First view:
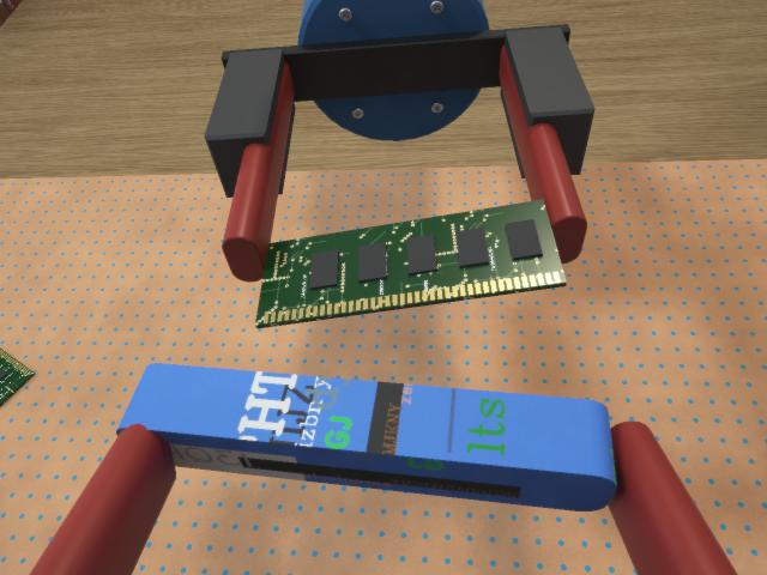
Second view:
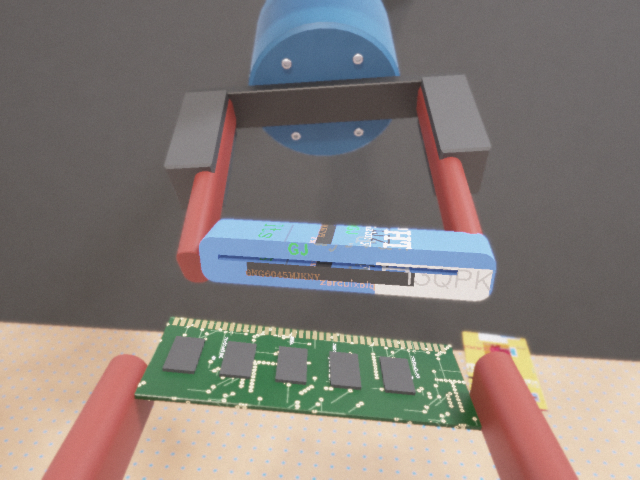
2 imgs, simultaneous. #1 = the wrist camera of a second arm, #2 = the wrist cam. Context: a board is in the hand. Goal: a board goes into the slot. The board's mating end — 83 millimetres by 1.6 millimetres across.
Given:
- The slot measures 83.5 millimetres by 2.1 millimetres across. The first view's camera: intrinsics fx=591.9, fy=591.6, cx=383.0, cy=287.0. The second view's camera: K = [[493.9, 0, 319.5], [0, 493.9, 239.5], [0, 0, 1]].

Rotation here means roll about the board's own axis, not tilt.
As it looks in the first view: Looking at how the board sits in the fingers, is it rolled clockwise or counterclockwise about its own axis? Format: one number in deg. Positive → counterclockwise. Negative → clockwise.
7.5
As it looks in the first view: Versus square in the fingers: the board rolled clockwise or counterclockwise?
Counterclockwise
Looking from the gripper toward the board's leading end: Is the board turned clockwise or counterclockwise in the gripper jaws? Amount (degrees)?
Clockwise, 7.5 degrees
